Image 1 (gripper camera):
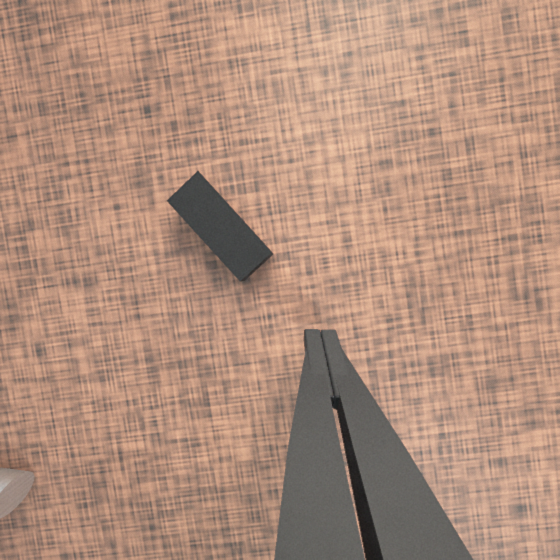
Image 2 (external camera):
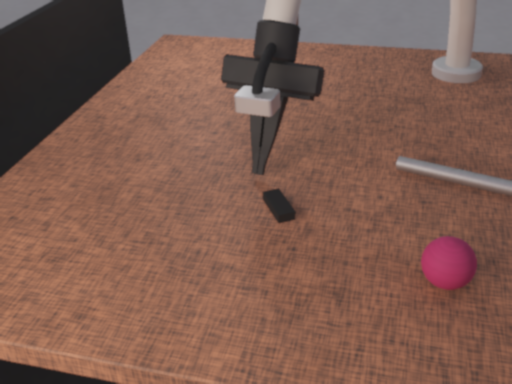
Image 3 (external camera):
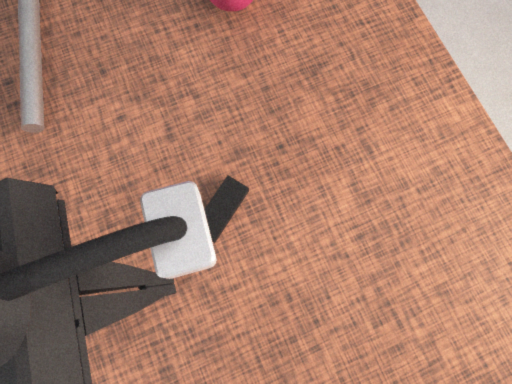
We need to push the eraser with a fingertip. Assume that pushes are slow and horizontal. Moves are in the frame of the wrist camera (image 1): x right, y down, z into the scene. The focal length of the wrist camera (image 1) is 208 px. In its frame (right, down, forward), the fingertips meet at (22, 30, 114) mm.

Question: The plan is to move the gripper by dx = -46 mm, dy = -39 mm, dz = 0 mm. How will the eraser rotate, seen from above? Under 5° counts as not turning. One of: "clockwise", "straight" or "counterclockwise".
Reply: clockwise
